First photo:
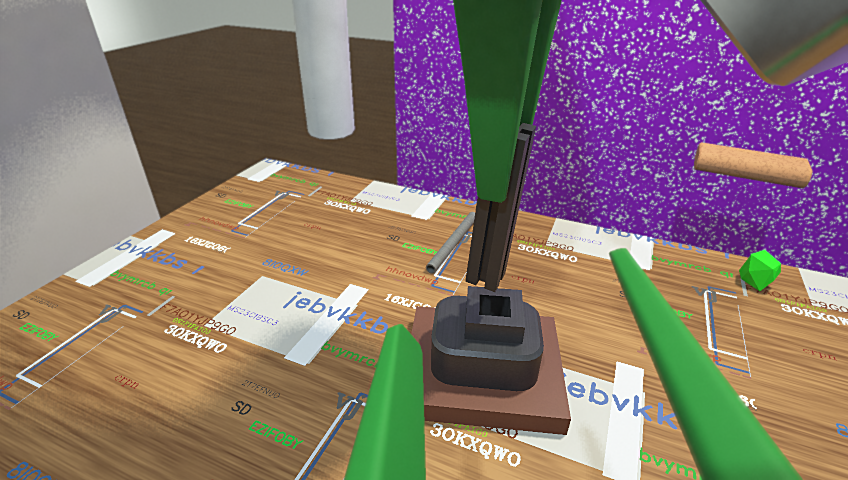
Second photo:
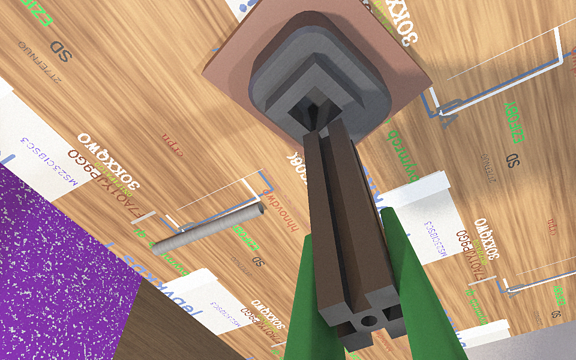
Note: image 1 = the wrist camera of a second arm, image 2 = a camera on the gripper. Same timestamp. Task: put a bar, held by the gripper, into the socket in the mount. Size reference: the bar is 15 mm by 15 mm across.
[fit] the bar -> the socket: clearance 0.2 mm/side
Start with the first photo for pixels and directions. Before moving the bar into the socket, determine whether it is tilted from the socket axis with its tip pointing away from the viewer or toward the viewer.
away
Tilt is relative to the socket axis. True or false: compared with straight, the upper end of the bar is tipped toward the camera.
True
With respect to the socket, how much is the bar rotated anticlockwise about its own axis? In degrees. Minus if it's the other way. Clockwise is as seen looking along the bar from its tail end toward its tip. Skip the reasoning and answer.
-19.2
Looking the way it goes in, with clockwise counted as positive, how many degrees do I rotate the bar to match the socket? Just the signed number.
-19.2
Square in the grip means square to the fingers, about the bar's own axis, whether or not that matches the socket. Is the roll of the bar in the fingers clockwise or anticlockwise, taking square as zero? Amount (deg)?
0.2 deg anticlockwise
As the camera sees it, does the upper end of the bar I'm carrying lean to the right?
Yes
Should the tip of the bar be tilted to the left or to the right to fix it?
The tip should be tilted to the right.
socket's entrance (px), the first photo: (494, 305)
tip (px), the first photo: (485, 277)
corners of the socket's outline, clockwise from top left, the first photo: (479, 294), (510, 296), (511, 317), (479, 314)
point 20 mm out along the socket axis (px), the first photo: (498, 273)
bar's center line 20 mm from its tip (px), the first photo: (491, 244)
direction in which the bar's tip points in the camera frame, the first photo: [-0.05, 0.79, 0.61]
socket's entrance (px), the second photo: (314, 111)
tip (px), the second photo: (330, 143)
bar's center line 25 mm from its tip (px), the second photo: (338, 180)
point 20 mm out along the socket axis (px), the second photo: (317, 138)
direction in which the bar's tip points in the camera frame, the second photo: [-0.01, -0.53, 0.85]
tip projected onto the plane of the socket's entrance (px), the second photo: (326, 120)
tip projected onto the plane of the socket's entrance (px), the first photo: (482, 305)
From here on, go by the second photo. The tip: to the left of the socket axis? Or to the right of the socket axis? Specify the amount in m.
0.0042 m right
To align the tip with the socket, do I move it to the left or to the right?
left
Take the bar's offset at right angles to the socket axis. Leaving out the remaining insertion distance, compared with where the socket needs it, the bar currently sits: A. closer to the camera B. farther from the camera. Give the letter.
B
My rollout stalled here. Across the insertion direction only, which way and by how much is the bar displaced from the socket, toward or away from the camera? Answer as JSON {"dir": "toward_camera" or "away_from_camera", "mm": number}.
{"dir": "away_from_camera", "mm": 4.4}
